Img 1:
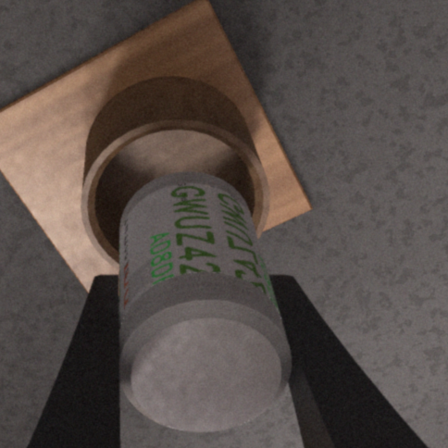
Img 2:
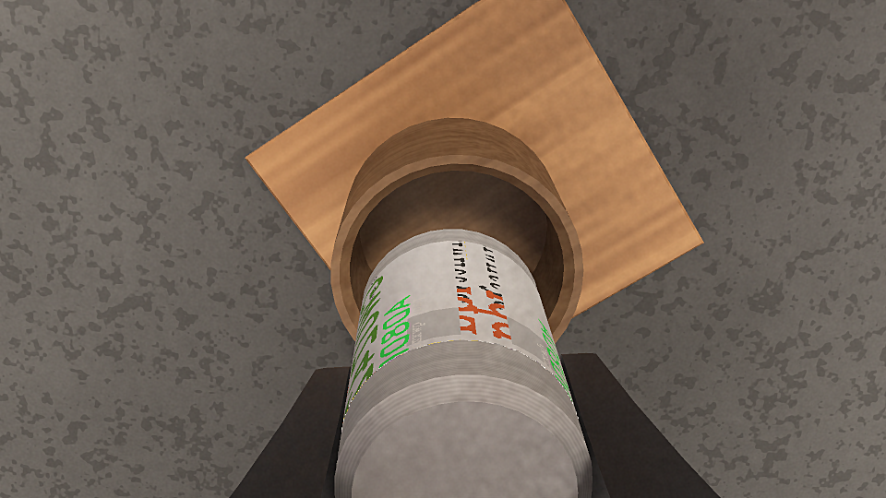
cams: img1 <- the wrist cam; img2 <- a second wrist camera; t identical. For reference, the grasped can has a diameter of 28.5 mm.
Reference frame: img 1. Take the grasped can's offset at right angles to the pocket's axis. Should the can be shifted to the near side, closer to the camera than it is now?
No

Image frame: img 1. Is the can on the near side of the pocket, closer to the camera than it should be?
Yes

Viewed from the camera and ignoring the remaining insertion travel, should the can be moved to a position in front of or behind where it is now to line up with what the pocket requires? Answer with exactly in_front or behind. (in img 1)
behind

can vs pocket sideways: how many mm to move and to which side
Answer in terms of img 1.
1.6 mm, left

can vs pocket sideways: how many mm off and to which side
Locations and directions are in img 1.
1.6 mm, right
